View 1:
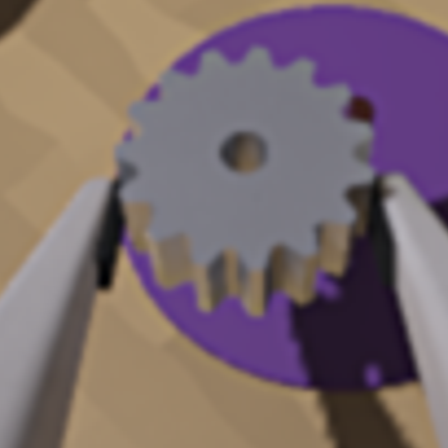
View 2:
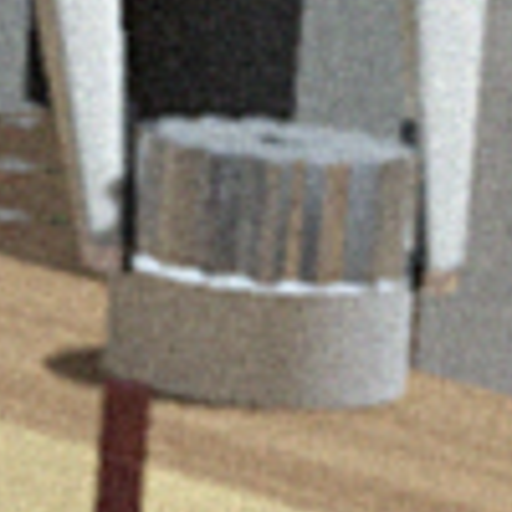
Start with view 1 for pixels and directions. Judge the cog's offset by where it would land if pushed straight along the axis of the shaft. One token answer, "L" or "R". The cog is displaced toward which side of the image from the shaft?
L

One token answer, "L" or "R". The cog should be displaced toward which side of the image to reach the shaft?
R

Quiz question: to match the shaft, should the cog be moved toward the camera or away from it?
Away from it

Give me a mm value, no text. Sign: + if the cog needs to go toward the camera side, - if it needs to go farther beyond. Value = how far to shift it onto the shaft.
-24.2

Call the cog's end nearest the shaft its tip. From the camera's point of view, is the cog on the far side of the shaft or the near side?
The near side
